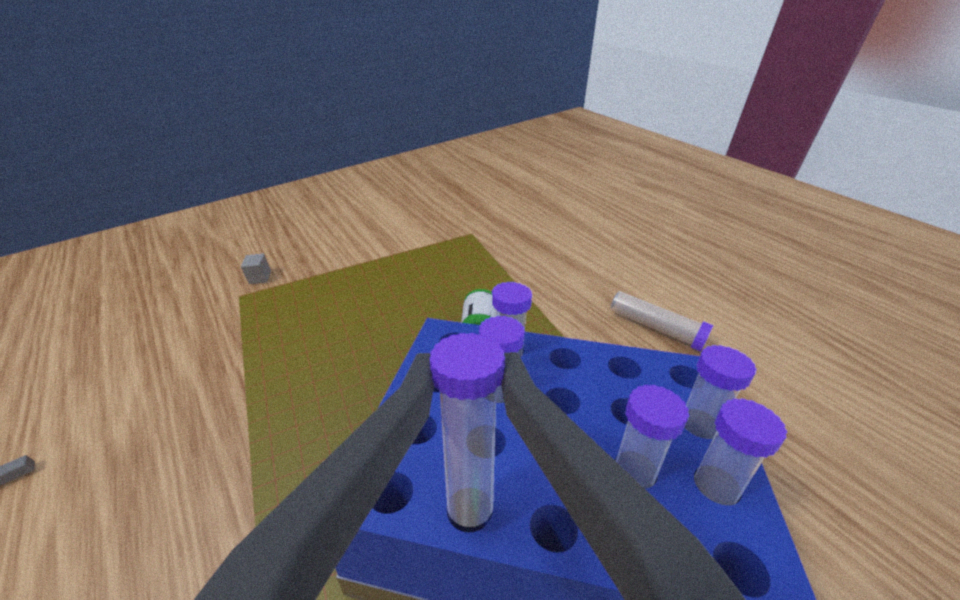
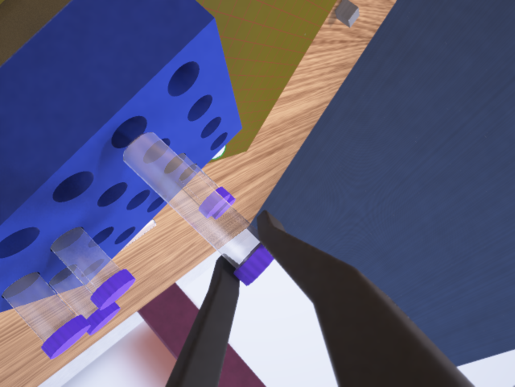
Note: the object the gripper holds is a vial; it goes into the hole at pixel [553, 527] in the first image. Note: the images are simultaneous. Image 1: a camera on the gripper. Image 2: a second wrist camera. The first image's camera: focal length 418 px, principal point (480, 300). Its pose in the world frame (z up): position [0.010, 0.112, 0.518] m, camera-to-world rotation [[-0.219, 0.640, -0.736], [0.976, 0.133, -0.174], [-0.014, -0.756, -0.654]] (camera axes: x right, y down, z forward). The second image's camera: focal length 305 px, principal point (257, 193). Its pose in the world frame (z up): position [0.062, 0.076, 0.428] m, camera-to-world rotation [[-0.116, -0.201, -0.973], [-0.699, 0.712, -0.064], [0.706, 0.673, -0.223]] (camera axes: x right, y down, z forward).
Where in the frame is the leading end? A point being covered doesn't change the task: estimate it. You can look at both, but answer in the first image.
(470, 505)
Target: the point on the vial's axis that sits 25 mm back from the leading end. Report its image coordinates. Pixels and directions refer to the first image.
(469, 465)
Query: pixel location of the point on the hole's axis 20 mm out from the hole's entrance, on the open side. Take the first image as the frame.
(559, 499)
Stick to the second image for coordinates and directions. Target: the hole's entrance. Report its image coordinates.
(74, 186)
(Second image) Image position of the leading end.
(138, 146)
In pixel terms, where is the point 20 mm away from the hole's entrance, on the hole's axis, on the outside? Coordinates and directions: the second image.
(103, 217)
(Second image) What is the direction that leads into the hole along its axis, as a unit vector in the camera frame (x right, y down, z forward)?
[-0.72, -0.69, 0.09]
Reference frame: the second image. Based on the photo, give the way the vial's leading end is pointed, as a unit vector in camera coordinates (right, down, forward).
[-0.73, -0.68, 0.06]
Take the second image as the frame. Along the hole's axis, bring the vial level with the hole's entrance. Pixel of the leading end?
(123, 131)
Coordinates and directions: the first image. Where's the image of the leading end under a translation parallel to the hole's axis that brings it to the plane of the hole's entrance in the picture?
(470, 519)
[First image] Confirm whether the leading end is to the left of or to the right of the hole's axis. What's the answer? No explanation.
Left
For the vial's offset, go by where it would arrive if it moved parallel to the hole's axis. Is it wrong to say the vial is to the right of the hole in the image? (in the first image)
Yes
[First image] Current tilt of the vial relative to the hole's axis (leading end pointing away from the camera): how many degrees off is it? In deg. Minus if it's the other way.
-2
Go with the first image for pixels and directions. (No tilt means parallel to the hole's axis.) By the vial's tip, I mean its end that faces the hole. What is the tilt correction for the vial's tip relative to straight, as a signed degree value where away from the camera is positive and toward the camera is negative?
+2°
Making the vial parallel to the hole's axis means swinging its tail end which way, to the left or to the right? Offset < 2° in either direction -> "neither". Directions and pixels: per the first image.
neither
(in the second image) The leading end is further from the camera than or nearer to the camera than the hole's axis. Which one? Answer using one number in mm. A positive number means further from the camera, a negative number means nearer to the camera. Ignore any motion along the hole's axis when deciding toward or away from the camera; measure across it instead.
-11.8
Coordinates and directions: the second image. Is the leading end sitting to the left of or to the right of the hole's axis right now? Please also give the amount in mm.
32.2 mm right
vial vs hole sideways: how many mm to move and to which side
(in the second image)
32.2 mm, left
